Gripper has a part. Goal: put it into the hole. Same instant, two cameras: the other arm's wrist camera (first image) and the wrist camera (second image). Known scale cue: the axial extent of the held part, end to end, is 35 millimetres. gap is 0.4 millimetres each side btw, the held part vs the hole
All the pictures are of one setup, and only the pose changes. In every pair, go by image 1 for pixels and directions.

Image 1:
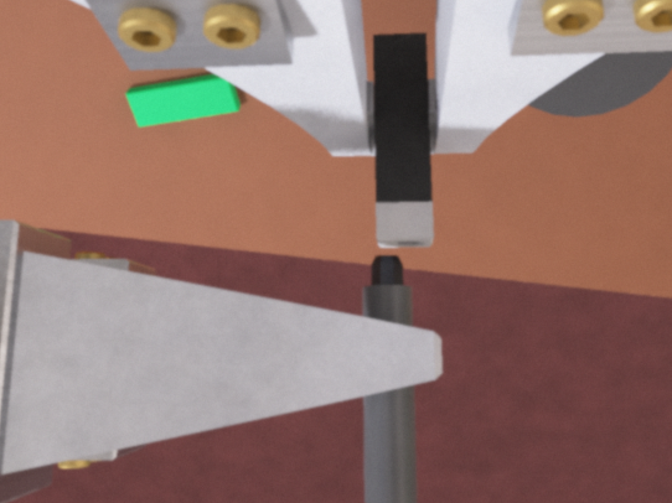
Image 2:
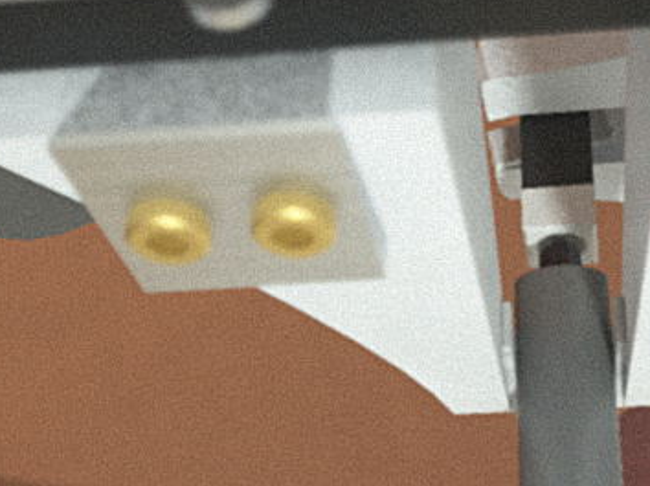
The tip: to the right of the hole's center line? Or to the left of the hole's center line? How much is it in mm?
Left, 2.9 mm
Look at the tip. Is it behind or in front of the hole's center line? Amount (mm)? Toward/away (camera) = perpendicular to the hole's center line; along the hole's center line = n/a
Behind, 0.2 mm
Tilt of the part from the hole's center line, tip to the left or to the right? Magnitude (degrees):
Right, 0.2°
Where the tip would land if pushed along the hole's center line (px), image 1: [386, 244]

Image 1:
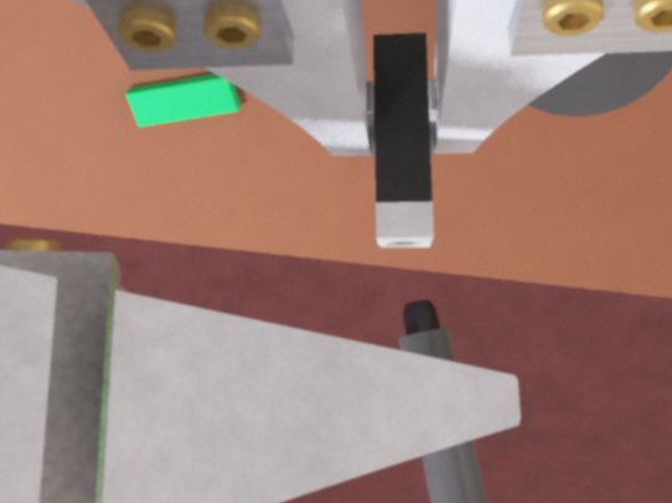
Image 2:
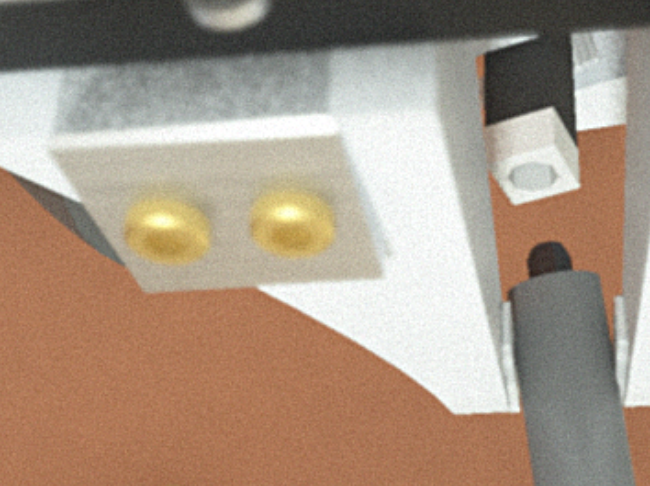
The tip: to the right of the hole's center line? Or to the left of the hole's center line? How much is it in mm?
Right, 1.6 mm
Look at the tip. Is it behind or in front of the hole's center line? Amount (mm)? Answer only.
In front, 0.8 mm
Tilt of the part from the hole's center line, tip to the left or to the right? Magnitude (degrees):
Left, 10.2°
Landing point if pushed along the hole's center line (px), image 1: [415, 243]

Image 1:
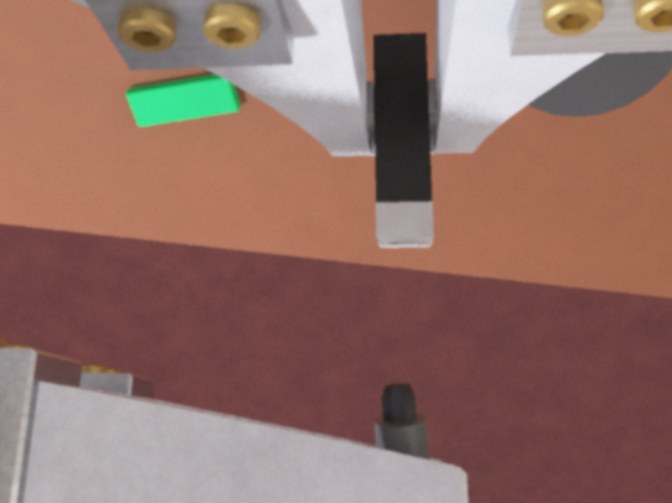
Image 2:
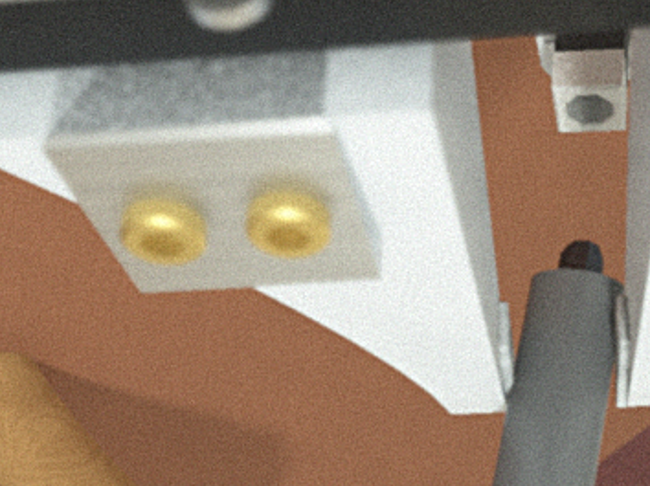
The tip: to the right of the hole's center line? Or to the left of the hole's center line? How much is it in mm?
Left, 1.7 mm
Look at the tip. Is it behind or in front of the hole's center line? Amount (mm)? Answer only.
In front, 0.6 mm
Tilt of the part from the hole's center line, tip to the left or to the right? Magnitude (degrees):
Left, 3.9°
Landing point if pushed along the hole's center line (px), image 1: [393, 243]

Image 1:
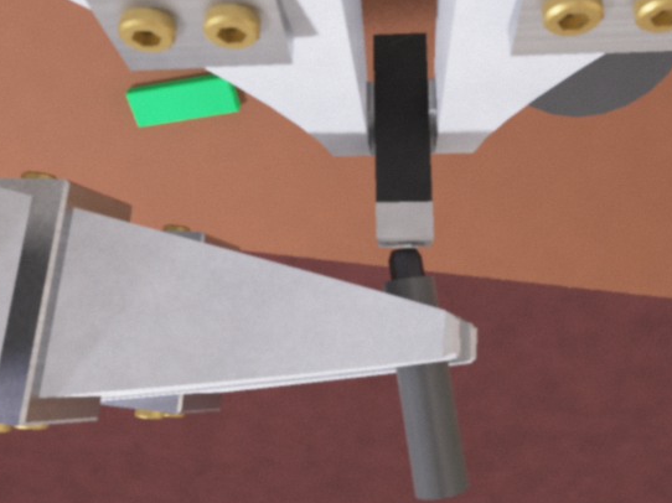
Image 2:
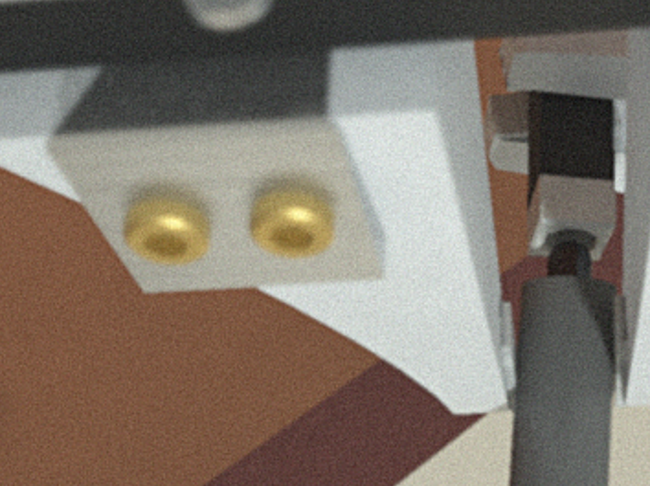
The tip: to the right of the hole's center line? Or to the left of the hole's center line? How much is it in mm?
Left, 0.3 mm
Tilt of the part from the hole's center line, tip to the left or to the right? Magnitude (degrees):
Left, 7.7°
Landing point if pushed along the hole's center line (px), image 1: [403, 244]
